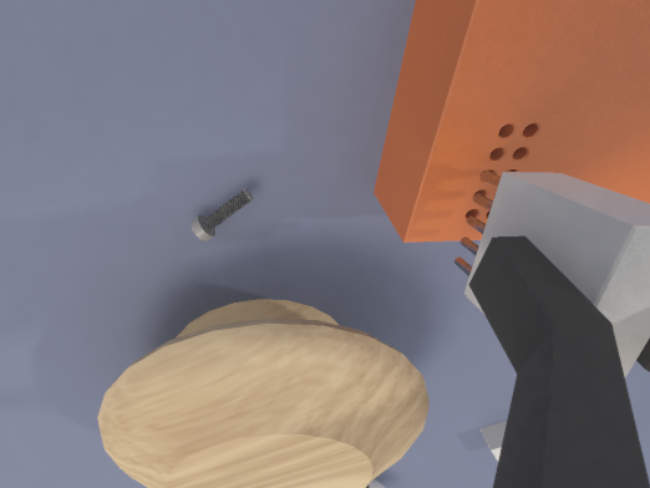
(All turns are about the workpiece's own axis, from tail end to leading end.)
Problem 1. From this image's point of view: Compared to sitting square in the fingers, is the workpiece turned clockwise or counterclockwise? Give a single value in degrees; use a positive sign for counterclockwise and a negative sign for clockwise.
-2
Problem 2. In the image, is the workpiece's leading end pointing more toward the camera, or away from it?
Away
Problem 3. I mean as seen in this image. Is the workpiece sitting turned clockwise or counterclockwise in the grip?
Clockwise
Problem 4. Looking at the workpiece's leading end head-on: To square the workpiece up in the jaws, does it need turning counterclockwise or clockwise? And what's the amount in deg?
2 degrees clockwise
